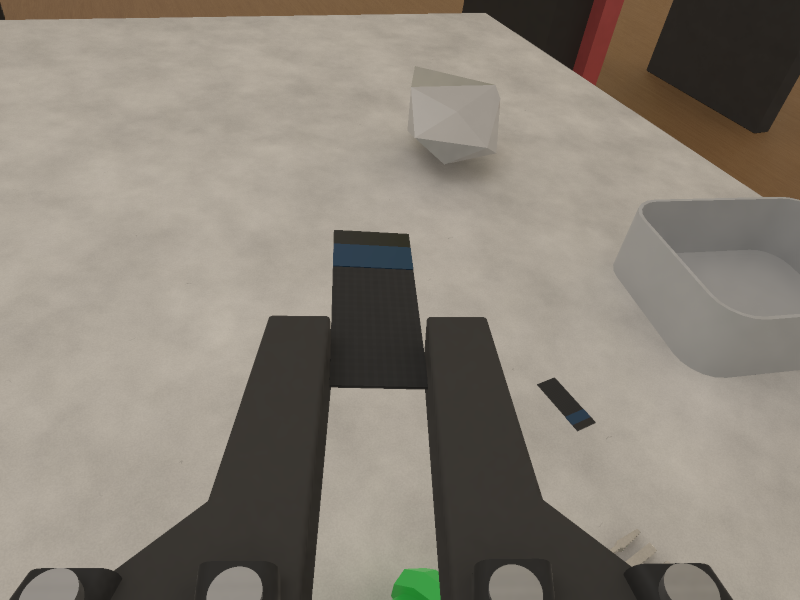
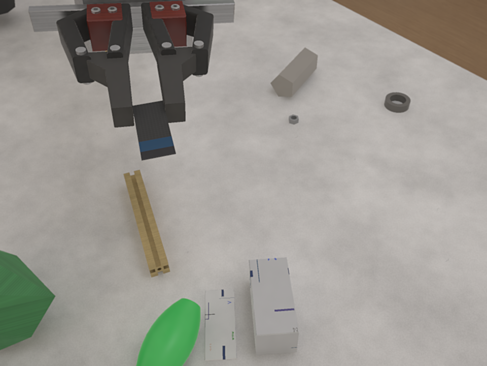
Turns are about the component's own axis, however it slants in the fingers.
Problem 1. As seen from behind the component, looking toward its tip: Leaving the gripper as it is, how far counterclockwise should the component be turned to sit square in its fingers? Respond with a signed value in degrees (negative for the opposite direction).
5
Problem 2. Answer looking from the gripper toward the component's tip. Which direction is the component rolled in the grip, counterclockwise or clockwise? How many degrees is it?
clockwise, 5°
